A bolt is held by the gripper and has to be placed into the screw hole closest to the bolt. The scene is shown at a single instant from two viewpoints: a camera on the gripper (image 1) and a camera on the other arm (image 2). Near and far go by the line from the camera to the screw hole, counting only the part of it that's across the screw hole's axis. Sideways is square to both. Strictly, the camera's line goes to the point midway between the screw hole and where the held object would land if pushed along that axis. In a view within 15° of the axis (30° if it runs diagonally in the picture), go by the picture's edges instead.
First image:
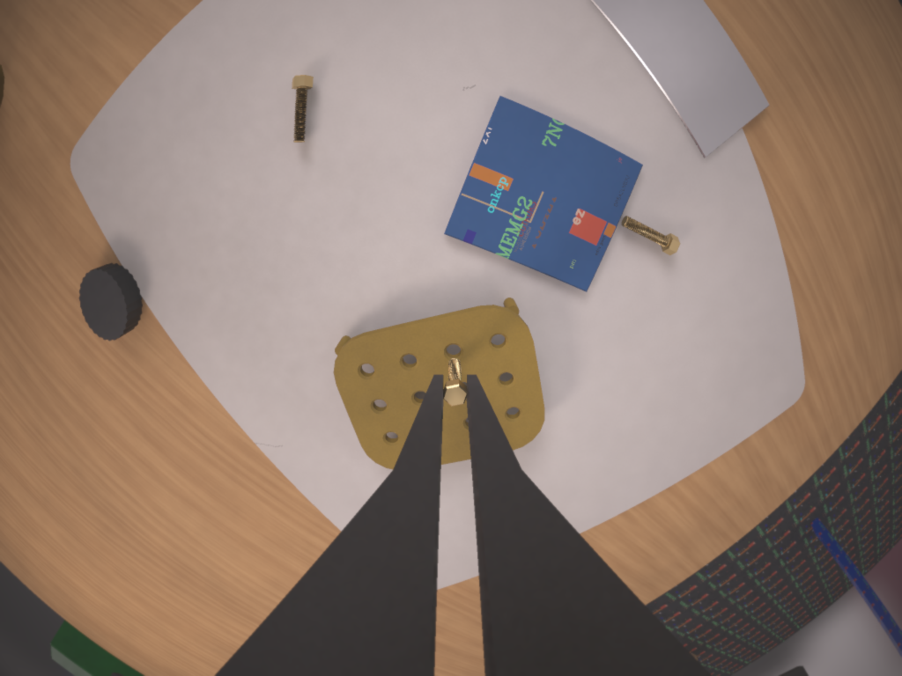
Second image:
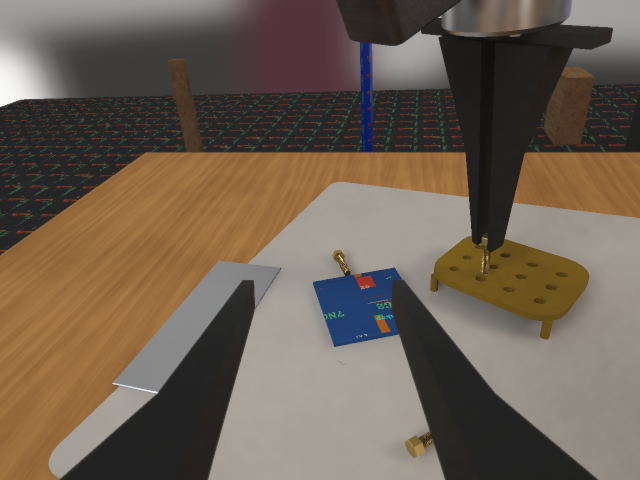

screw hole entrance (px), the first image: (453,352)
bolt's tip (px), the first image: (454,363)
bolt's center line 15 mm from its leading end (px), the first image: (454,379)
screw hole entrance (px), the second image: (480,277)
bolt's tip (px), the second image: (484,273)
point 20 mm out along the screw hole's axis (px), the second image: (483,250)
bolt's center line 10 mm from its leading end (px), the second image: (486,260)
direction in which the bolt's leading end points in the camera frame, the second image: [0.09, 0.86, 0.51]
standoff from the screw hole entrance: 1.5 mm
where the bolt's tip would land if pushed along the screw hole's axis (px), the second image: (484,275)
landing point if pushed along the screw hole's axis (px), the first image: (454,361)
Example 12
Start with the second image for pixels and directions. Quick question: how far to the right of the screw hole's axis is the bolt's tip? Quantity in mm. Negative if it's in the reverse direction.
2.2
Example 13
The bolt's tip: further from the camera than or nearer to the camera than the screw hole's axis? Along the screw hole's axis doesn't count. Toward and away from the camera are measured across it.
further
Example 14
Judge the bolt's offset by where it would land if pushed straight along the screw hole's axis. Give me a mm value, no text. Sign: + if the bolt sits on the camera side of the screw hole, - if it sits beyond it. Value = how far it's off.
-3.6
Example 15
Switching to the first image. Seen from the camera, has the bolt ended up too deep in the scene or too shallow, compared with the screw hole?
Too deep
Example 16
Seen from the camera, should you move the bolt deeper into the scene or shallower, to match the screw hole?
Shallower
